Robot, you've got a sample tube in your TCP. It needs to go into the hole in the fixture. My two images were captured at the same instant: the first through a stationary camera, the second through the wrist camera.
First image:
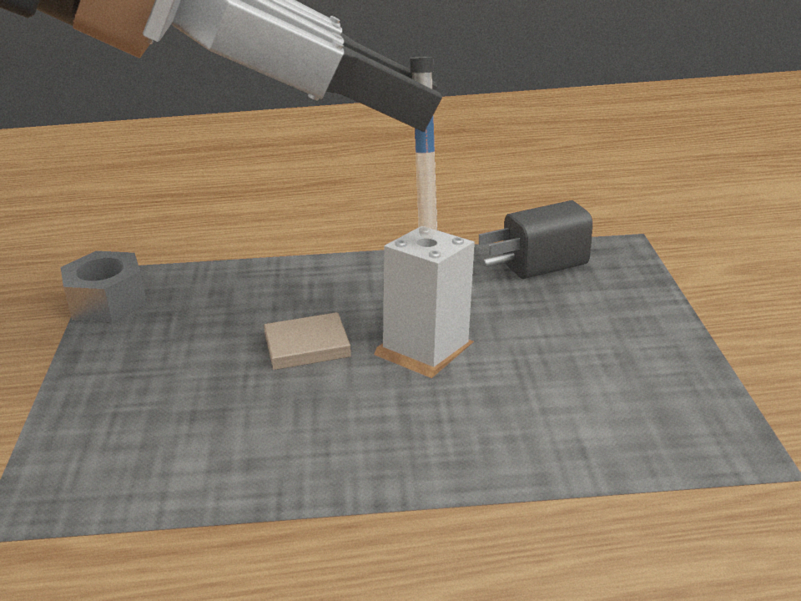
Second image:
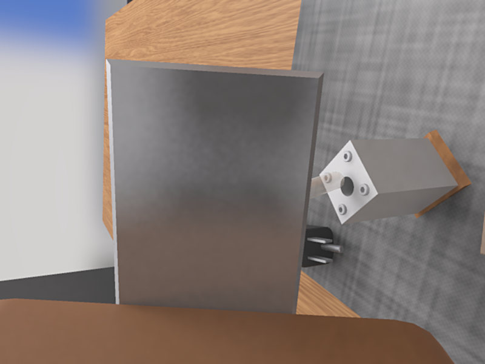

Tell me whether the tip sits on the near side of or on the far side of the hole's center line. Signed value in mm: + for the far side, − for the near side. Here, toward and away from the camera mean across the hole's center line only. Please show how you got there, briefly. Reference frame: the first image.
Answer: The first image: tip at (428, 238), hole at (426, 242)
The second image: tip at (341, 177), hole at (346, 186)
Let g be the gap along the axis, d the offset away from the first image's camera, and s the offset to the right in the first image
s ≈ 0.6 mm
In the first image it looks 1.7 mm out along the axis: 0.91 g + 0.41 d = 1.7
In the second image it looks -4.2 mm across the axis (down is positive): 0.89 d - 0.46 s = -4.2
Solving: g = 3.9 mm, d = -4.4 mm
Answer: -4.4

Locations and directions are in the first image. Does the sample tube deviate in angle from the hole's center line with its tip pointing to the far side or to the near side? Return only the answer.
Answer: Near side
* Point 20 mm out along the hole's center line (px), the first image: (428, 201)
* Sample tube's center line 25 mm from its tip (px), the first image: (426, 183)
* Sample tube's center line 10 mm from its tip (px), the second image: (325, 183)
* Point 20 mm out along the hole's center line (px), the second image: (312, 189)
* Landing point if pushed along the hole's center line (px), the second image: (348, 177)
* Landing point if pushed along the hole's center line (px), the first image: (428, 246)
